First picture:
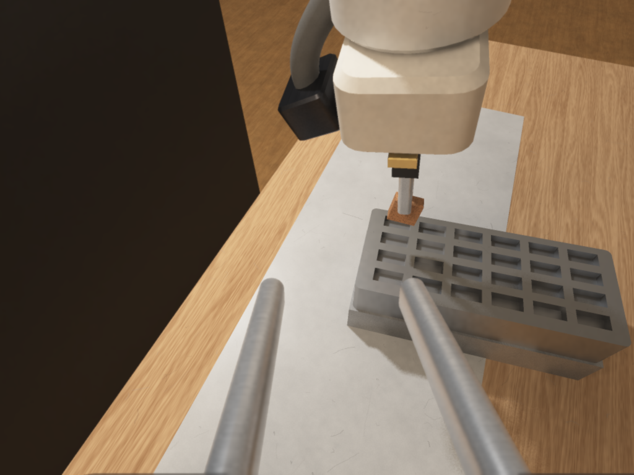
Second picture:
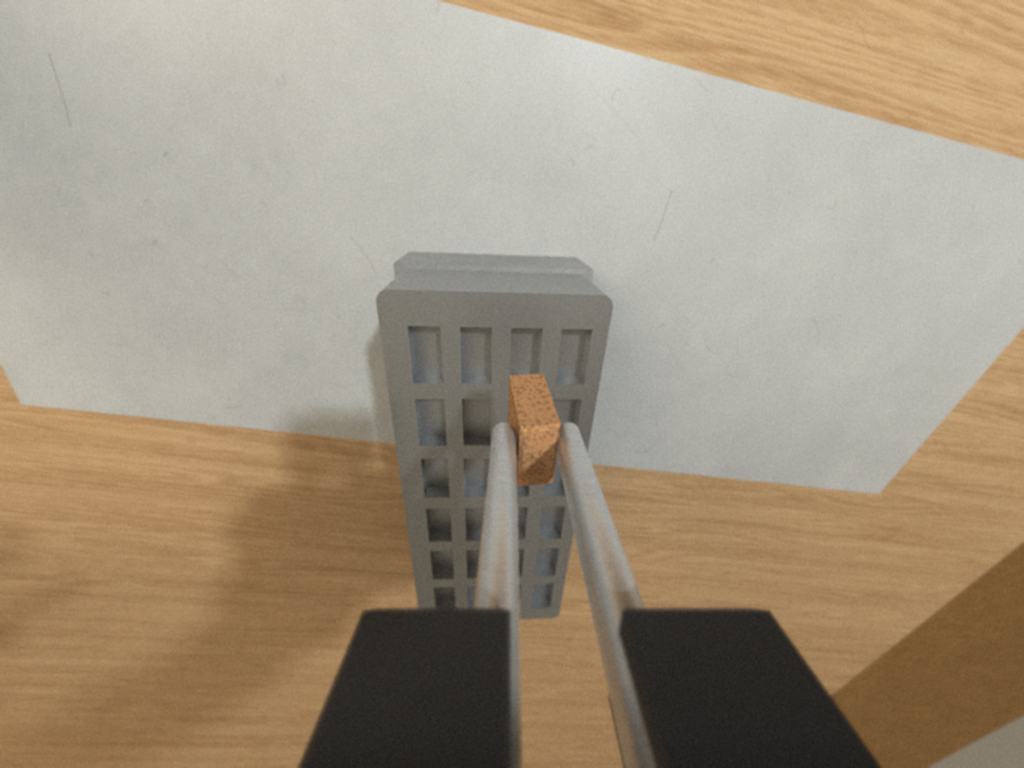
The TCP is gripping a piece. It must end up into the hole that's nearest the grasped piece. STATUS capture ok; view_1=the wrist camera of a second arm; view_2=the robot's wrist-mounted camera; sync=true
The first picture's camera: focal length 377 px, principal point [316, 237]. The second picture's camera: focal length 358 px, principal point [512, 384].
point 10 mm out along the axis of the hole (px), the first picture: [396, 232]
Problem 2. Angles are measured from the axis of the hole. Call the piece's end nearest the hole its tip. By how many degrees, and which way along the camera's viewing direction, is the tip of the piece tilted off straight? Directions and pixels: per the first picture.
5° toward the camera
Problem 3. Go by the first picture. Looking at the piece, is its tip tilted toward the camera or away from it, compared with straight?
toward
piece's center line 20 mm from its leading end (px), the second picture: [537, 455]
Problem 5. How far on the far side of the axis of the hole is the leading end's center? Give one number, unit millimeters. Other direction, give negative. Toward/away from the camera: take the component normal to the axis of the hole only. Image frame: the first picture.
-3
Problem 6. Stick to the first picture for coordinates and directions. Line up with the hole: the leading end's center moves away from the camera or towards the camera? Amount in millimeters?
away, 3 mm
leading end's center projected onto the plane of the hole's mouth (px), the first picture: [394, 242]
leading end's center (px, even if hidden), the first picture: [400, 218]
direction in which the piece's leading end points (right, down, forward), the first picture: [-0.13, 0.60, 0.79]
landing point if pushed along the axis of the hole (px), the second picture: [516, 357]
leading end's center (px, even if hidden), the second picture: [524, 402]
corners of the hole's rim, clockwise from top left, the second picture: [511, 327], [542, 328], [538, 384], [509, 384]
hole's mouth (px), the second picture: [525, 357]
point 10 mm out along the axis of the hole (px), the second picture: [528, 369]
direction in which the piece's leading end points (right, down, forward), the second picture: [-0.13, -0.59, 0.80]
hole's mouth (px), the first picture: [394, 239]
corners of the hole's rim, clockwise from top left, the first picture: [382, 231], [409, 236], [407, 247], [380, 242]
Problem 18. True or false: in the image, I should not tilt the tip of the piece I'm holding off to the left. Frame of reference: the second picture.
True
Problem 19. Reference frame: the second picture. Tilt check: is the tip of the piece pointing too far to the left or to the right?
left
